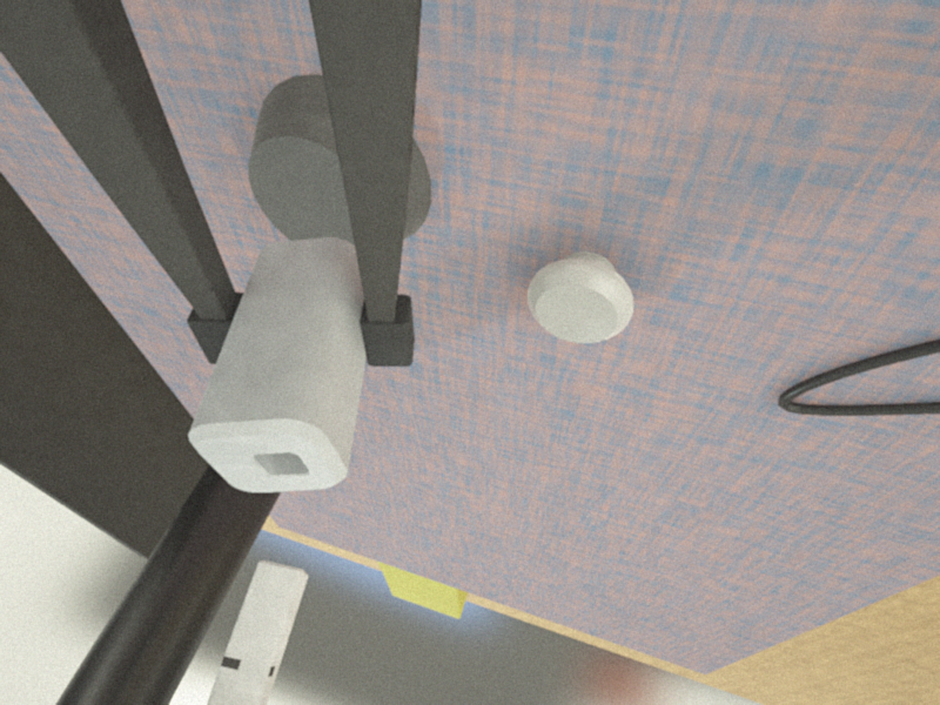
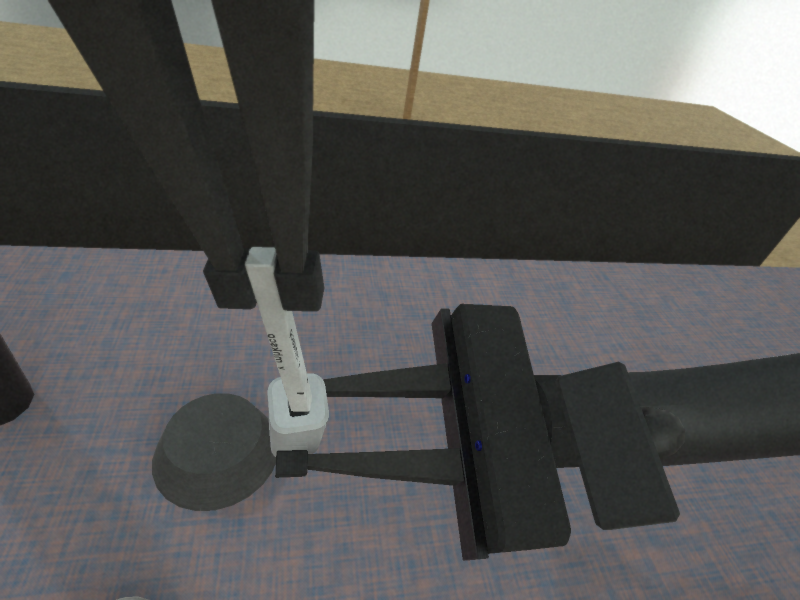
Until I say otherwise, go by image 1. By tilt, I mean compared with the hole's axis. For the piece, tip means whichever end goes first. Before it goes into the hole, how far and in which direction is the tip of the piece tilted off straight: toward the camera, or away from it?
14° toward the camera
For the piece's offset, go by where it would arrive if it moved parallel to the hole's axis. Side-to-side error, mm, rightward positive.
4 mm
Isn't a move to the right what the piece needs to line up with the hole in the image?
No
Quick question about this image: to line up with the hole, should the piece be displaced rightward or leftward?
It should be displaced leftward.
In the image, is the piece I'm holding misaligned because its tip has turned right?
Yes
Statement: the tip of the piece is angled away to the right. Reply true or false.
true
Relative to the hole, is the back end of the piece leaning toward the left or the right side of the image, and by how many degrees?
Toward the left side, 7 degrees
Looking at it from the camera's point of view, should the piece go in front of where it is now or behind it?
behind
